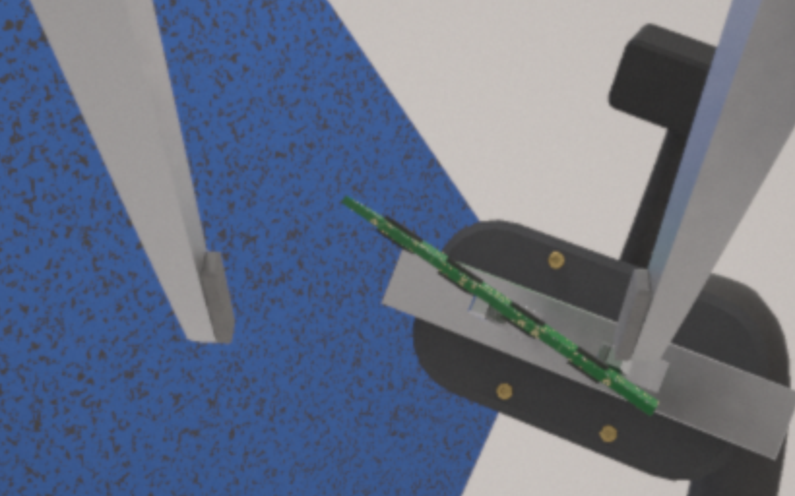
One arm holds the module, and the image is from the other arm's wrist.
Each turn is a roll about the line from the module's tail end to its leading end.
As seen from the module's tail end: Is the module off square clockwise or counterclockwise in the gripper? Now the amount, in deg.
counterclockwise, 13°
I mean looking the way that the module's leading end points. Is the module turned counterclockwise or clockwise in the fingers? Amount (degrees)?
counterclockwise, 13°
